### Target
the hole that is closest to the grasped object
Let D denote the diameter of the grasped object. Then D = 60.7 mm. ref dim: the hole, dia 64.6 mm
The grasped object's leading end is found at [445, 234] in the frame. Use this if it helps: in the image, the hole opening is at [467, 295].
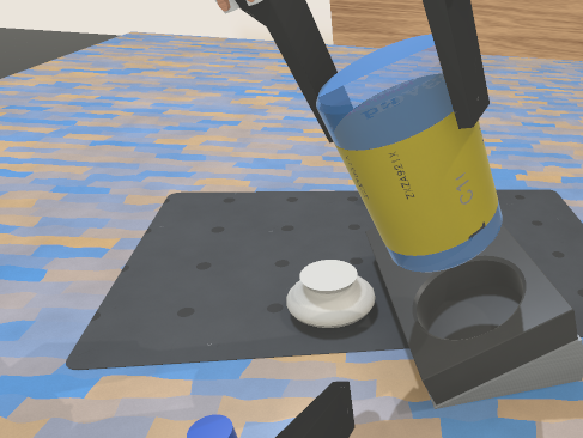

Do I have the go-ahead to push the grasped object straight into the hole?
Yes. It's lined up and straight, so slide it straight in.
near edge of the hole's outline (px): [481, 332]
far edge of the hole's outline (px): [455, 263]
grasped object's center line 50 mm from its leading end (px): [411, 142]
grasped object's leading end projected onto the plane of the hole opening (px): [467, 293]
